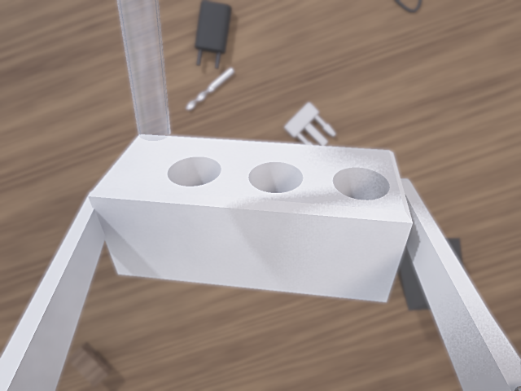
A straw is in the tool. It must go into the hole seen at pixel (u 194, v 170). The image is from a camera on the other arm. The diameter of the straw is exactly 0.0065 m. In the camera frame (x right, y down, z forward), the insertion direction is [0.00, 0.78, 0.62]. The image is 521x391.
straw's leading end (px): (154, 132)
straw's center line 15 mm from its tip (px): (145, 60)
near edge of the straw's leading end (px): (155, 141)
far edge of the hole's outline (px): (191, 157)
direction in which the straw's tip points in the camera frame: [-0.09, 0.75, 0.65]
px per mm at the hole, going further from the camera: 1.9
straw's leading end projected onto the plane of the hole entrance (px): (173, 219)
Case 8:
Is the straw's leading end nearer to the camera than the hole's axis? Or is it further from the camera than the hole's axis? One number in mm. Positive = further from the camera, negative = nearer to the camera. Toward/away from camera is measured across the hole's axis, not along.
-20.4
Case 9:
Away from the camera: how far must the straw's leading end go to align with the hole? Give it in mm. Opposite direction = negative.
20.4
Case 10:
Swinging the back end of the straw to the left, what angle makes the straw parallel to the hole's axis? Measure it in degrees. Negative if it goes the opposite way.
4
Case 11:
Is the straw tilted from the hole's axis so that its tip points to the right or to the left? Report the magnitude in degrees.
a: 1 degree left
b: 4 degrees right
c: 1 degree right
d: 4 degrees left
d
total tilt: 6 degrees
